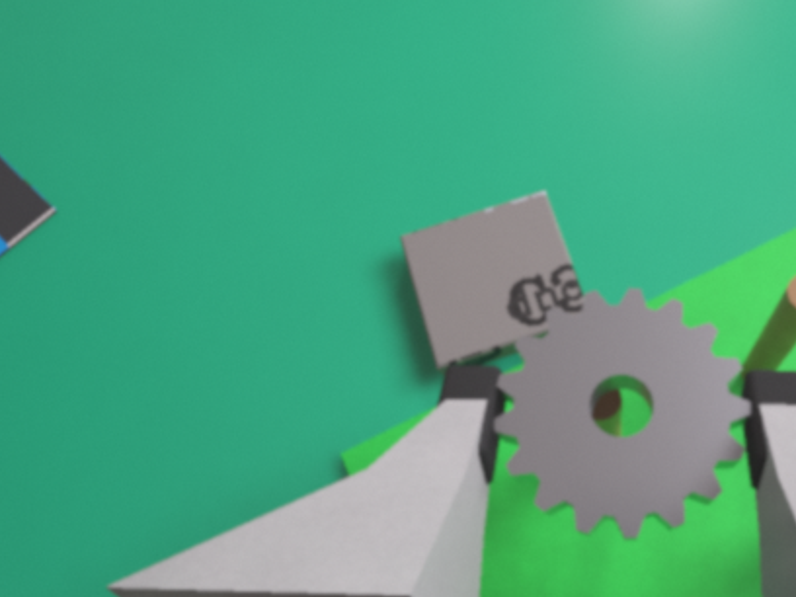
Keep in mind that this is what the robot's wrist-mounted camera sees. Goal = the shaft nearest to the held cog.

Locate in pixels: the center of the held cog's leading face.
[621, 417]
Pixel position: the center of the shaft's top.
[599, 398]
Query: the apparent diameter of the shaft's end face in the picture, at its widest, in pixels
44 px
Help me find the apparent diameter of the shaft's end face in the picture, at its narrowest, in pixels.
43 px
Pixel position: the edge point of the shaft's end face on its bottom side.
[599, 420]
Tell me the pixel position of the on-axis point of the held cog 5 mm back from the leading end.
[621, 410]
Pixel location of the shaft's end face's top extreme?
[599, 377]
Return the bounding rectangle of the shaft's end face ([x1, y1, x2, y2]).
[577, 377, 621, 420]
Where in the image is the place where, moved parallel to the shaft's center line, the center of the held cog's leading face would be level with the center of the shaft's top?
[621, 420]
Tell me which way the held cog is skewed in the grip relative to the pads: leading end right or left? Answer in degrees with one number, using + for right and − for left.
0.0
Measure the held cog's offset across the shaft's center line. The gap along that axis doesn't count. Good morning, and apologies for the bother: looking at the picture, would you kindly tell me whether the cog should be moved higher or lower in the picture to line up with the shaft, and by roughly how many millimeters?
Higher, by 3.7 mm
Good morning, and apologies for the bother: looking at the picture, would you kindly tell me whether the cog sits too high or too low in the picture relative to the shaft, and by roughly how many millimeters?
Too low, by 3.7 mm
